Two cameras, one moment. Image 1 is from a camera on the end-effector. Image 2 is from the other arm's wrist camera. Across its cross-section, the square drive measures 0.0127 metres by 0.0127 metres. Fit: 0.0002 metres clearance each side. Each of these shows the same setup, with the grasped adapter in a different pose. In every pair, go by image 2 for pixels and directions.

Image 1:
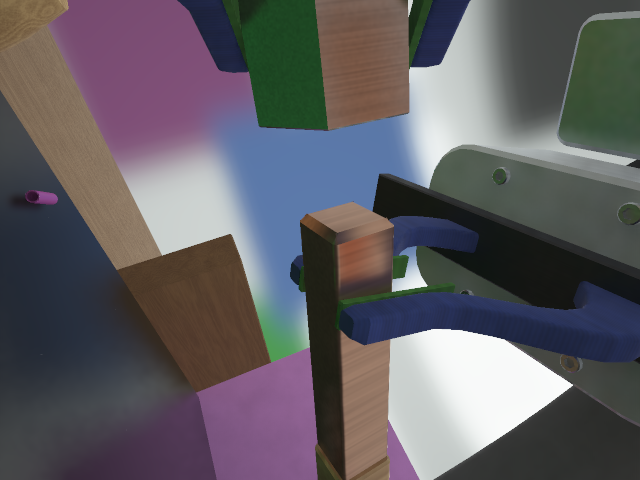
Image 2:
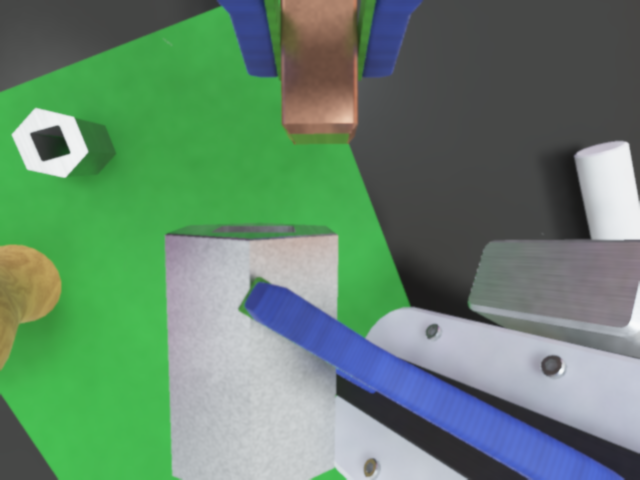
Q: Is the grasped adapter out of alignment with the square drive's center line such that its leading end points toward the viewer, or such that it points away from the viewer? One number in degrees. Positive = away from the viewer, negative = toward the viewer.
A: -4
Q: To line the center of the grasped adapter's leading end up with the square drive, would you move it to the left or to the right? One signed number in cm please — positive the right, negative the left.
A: 1.1
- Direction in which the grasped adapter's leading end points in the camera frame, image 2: [0.01, -0.99, -0.11]
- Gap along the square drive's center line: 1.6 cm

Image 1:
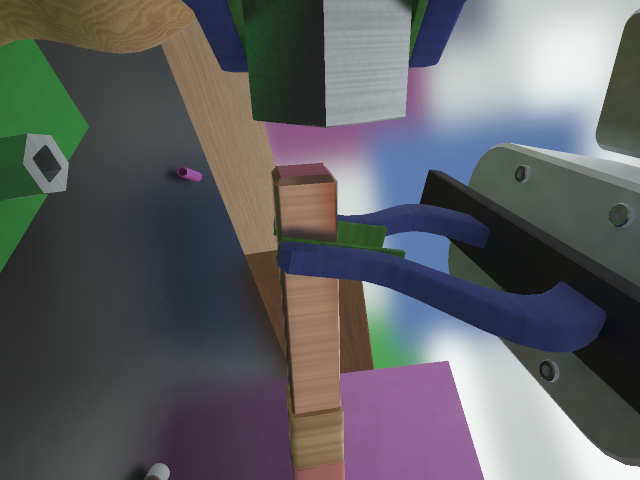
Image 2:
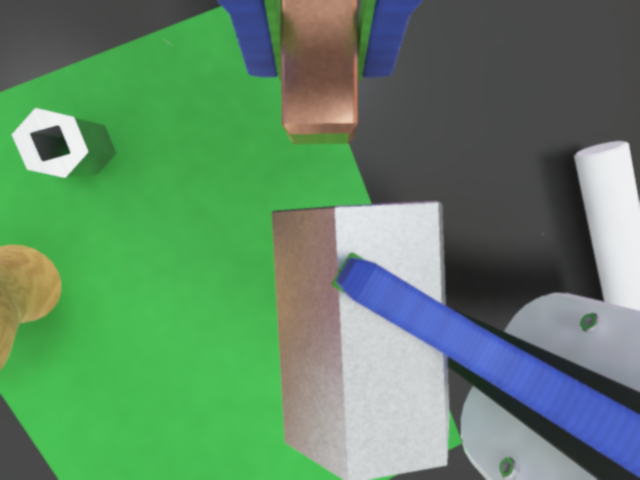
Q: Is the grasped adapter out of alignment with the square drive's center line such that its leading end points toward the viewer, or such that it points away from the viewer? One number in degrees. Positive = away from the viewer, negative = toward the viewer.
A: 0
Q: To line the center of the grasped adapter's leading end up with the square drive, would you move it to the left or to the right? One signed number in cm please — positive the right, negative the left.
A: -0.7
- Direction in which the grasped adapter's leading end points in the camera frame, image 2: [-0.05, -1.00, -0.06]
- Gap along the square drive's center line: 1.2 cm
